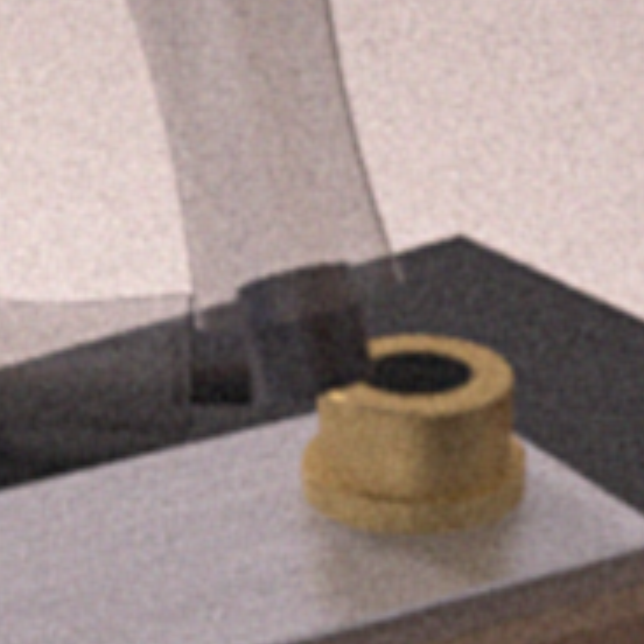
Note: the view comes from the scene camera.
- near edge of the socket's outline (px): (415, 397)
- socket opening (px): (415, 373)
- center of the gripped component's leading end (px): (318, 387)
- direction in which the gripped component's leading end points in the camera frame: [0.23, 0.95, 0.23]
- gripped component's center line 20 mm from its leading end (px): (280, 221)
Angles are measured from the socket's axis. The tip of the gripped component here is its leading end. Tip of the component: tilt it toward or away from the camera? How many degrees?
Away, 13°
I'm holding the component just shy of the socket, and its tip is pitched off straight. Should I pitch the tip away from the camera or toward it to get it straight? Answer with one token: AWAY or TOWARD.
AWAY
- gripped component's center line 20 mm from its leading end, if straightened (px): (318, 227)
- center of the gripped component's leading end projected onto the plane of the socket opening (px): (318, 466)
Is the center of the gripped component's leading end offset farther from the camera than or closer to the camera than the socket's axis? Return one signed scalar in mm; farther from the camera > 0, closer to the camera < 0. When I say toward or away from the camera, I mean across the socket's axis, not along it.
-27.6
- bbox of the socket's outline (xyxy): [356, 349, 475, 397]
